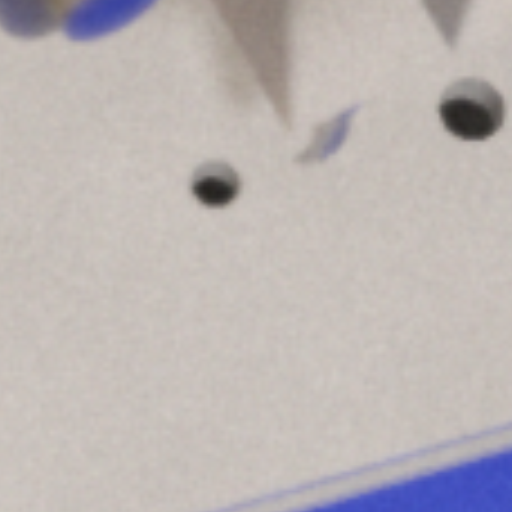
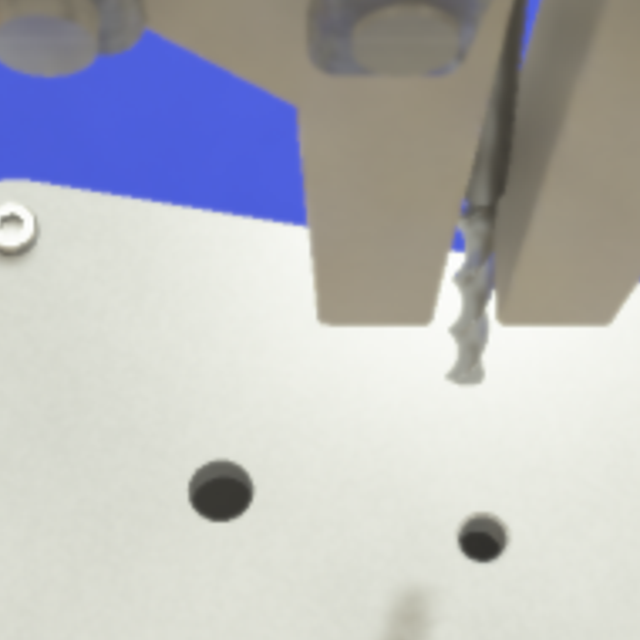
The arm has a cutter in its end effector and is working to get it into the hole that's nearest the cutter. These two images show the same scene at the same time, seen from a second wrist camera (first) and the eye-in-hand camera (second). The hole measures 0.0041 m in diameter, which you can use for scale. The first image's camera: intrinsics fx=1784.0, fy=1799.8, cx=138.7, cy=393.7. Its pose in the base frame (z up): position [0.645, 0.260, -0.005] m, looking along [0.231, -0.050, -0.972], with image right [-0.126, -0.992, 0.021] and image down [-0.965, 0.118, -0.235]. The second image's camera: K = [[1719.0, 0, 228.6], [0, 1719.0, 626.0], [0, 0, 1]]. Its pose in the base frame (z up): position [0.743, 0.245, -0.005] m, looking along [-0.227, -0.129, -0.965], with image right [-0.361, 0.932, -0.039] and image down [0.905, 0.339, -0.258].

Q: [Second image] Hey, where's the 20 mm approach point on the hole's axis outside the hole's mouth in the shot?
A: (511, 454)
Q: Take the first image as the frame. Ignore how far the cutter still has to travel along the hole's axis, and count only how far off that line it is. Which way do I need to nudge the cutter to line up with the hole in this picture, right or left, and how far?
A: Left, 6.9 mm
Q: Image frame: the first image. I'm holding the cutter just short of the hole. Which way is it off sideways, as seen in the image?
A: Right.
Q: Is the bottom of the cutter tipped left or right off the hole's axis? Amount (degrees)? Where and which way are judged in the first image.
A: left, 4°
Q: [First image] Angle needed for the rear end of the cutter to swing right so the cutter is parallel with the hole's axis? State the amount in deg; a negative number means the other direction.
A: -4
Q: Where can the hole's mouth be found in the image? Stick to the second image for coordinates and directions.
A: (482, 538)
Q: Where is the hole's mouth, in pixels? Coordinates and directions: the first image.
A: (215, 181)
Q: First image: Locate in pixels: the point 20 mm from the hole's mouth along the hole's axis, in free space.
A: (232, 83)
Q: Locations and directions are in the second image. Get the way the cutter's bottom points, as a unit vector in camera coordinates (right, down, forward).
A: [0.09, 0.29, 0.95]
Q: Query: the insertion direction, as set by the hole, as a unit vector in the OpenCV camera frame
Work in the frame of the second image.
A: [0.04, 0.26, 0.97]
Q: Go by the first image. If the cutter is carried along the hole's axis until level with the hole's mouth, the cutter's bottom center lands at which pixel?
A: (288, 236)
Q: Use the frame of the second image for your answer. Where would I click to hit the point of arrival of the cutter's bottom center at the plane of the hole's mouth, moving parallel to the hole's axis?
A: (444, 461)
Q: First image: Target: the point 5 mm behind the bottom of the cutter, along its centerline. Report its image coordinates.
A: (326, 129)
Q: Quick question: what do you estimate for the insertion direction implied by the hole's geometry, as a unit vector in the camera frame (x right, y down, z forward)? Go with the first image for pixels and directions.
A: [-0.02, 0.24, 0.97]
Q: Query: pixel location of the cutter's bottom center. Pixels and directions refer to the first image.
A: (313, 155)
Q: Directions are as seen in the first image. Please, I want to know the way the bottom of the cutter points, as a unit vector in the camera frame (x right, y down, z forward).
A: [-0.08, 0.23, 0.97]
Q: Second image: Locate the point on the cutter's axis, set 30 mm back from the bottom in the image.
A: (484, 158)
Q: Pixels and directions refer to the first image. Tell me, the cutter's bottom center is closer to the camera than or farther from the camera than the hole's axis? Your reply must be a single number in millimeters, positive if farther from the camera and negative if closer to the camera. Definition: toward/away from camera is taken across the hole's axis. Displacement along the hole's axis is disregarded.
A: -3.1
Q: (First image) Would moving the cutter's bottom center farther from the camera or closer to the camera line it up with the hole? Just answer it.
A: farther
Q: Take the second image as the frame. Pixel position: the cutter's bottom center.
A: (464, 377)
